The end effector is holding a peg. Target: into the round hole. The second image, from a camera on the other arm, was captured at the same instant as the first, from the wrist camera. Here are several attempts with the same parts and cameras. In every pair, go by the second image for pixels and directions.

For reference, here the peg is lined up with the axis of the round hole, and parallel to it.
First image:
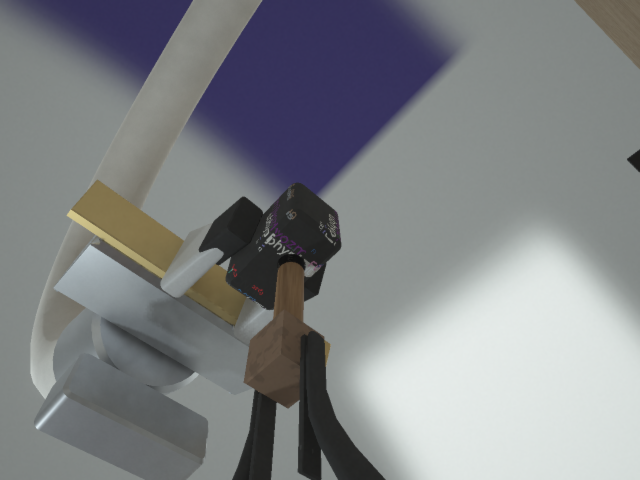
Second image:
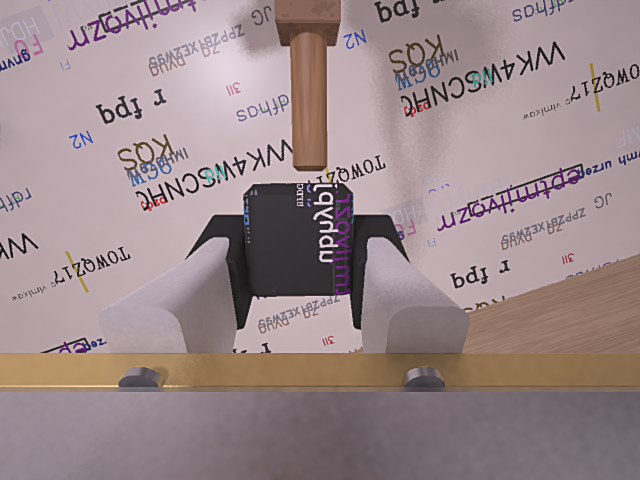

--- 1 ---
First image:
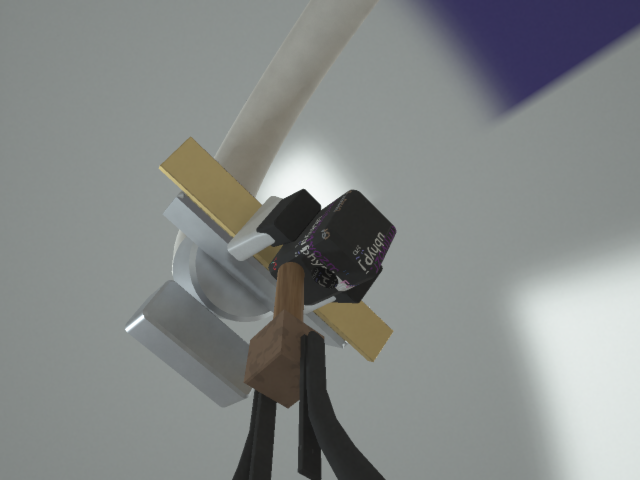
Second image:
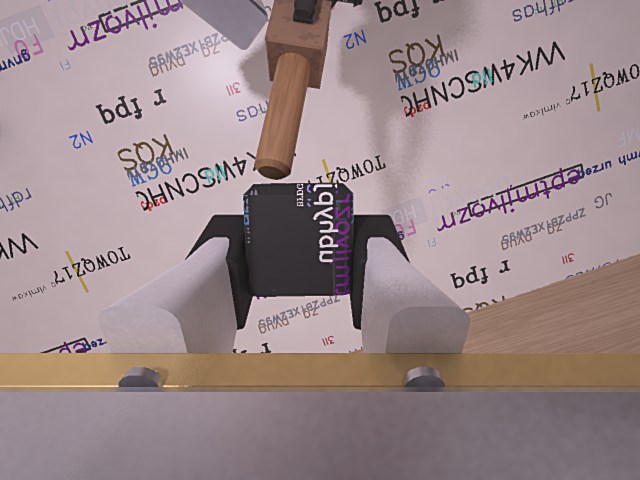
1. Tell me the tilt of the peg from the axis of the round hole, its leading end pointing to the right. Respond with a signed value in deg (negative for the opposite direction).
-11

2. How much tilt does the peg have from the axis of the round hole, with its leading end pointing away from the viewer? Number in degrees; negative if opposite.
-27
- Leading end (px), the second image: x=271, y=173
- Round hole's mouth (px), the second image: x=310, y=183
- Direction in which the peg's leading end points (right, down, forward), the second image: [-0.14, 0.94, -0.30]

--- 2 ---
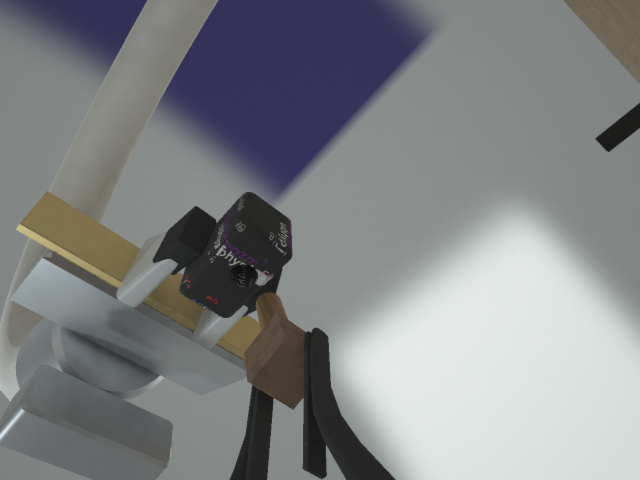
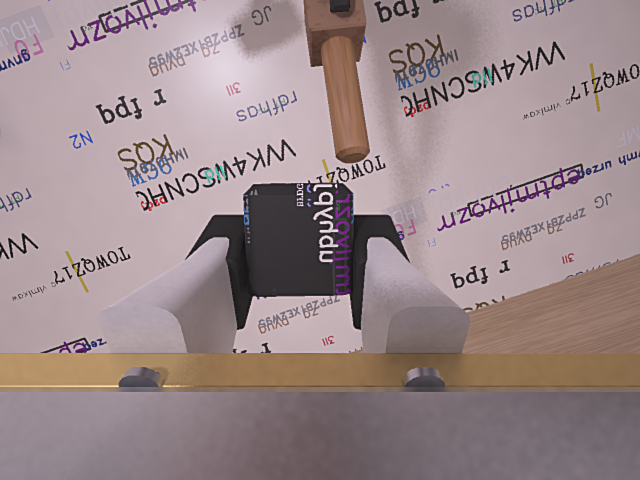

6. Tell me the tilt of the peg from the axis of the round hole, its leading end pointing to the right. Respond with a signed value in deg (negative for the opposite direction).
7

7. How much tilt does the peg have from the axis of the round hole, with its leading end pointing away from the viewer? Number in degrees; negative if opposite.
-19
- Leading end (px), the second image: x=353, y=158
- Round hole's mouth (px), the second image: x=310, y=183
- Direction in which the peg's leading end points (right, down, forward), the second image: [0.12, 0.98, -0.17]

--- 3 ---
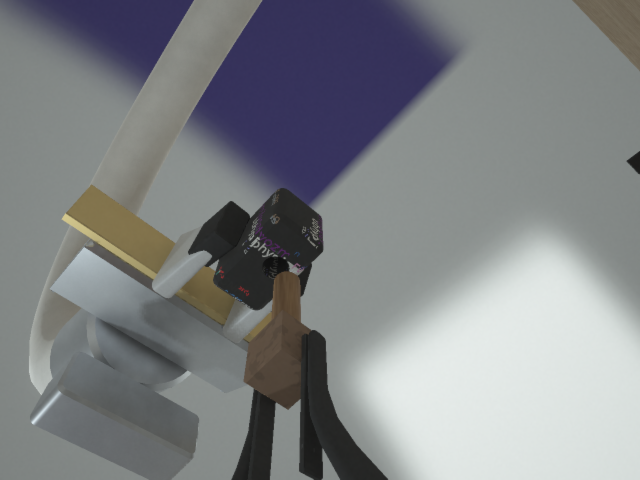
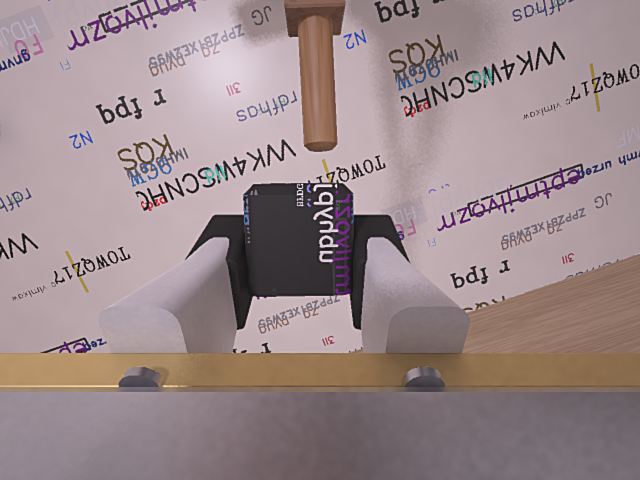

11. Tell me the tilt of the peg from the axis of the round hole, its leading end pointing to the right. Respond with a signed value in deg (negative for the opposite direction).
2

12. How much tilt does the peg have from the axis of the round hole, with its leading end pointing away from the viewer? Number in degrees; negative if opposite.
-5
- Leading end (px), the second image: x=320, y=149
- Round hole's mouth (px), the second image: x=310, y=183
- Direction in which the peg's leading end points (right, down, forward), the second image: [0.05, 1.00, 0.08]

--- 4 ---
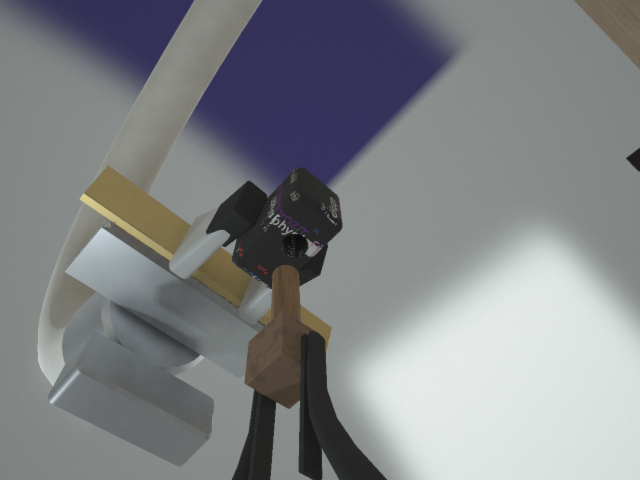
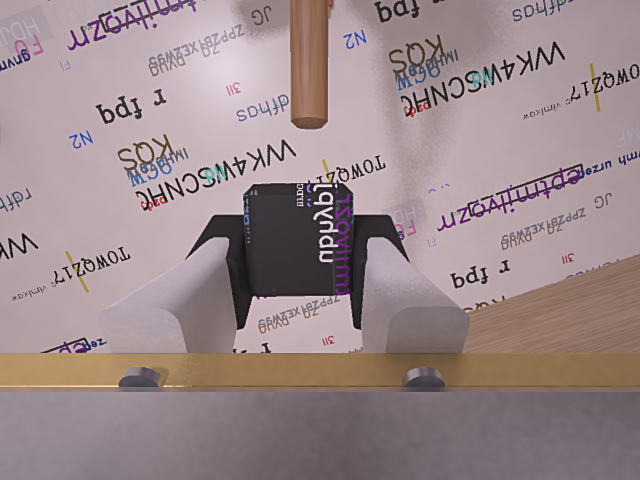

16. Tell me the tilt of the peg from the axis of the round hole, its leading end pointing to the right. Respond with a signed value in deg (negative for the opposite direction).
-1

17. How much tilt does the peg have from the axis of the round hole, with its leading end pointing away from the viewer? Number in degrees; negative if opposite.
-3
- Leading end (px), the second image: x=309, y=126
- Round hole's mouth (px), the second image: x=310, y=183
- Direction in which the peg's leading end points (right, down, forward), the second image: [0.00, 0.99, 0.12]
